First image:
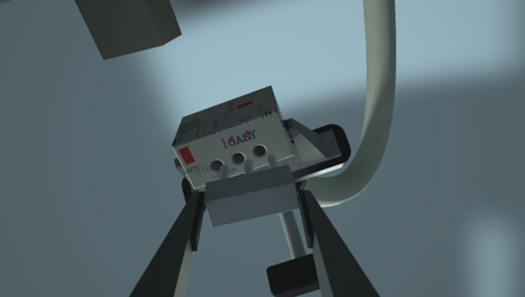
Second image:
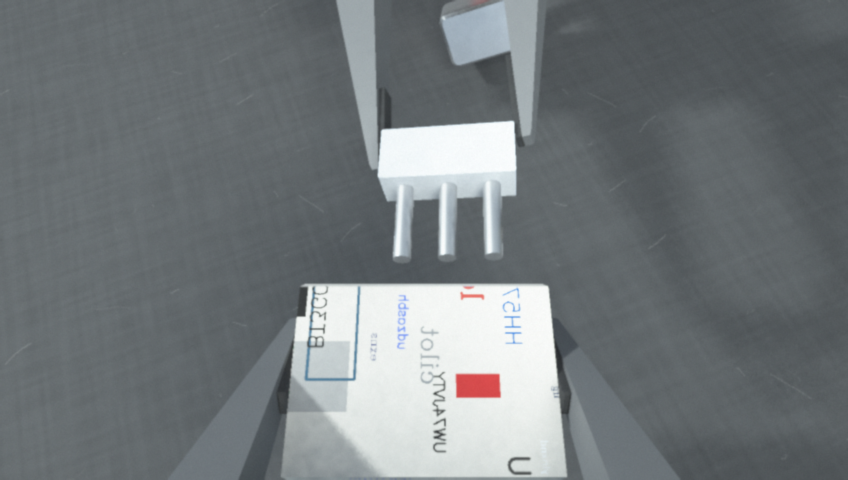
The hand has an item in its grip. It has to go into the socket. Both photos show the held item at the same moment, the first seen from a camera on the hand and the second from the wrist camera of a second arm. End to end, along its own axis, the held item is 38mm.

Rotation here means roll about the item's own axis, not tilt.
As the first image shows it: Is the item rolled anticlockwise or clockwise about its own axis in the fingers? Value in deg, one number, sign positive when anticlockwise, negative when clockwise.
+11
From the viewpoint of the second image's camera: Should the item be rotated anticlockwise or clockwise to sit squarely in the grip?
Anticlockwise
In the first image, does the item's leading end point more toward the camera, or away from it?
Away
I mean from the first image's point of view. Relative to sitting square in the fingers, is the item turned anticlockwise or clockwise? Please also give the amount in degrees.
11° anticlockwise
